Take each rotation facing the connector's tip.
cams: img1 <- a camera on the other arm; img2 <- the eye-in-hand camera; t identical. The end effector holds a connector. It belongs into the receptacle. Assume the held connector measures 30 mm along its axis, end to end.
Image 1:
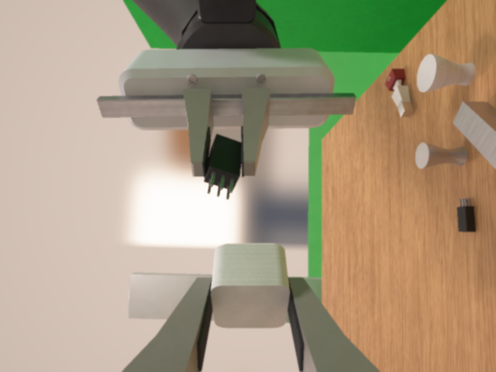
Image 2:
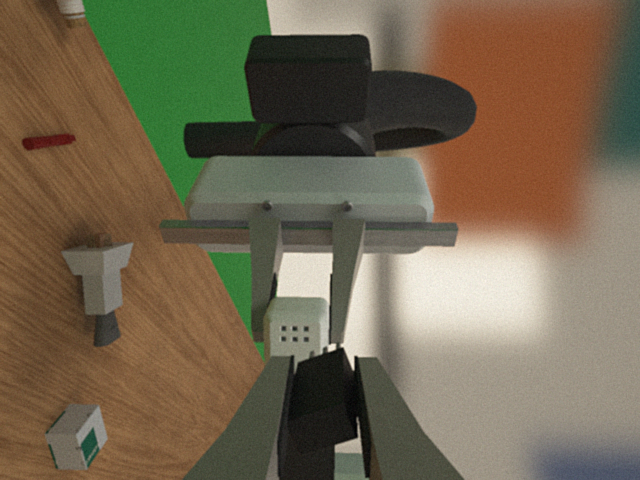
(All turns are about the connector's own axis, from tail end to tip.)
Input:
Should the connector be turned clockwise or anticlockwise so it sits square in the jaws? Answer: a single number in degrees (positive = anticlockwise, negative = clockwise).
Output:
22

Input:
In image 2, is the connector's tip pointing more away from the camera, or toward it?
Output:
away
